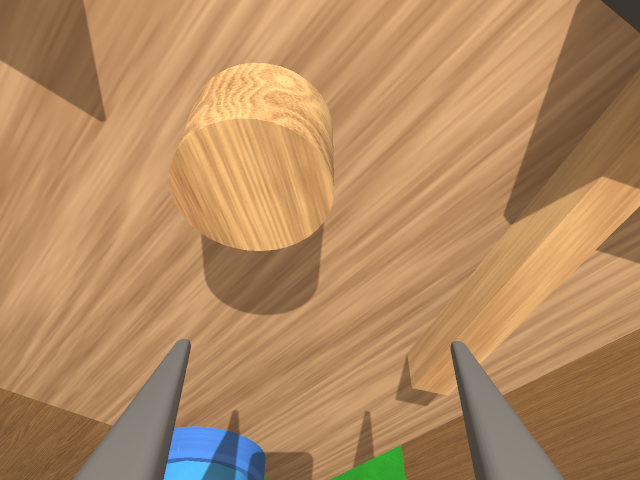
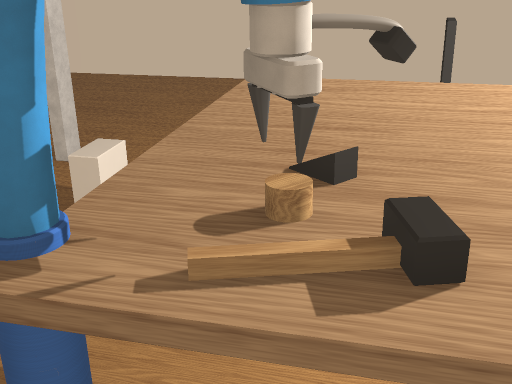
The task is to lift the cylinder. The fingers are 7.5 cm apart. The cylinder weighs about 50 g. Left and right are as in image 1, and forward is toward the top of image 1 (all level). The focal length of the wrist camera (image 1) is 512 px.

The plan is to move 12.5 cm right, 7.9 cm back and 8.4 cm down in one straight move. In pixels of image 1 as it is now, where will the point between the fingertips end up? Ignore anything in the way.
(566, 302)

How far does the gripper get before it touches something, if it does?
About 14.3 cm

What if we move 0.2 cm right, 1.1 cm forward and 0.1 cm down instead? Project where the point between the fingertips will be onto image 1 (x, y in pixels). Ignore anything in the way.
(328, 317)

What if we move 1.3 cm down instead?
(320, 308)

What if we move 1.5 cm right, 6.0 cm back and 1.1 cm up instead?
(363, 472)

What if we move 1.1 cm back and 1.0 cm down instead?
(320, 338)
